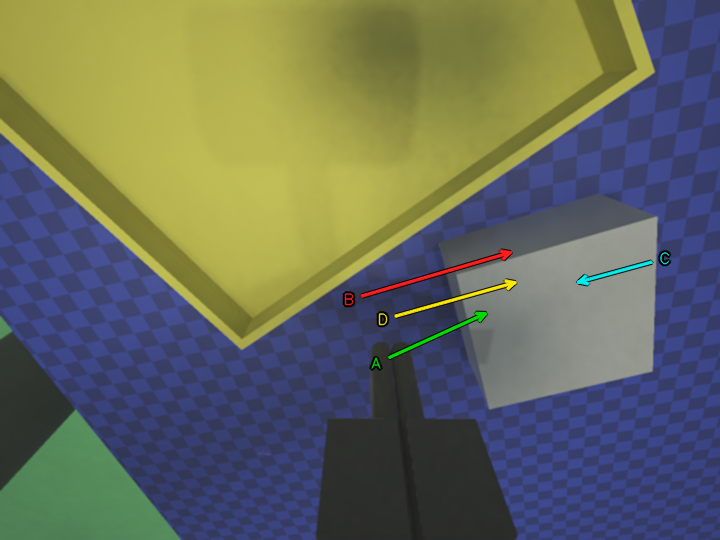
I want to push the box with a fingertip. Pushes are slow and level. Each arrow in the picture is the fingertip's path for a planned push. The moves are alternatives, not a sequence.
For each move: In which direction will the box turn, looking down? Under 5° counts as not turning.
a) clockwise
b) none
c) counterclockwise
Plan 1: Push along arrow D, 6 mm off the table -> a
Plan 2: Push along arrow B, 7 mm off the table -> a
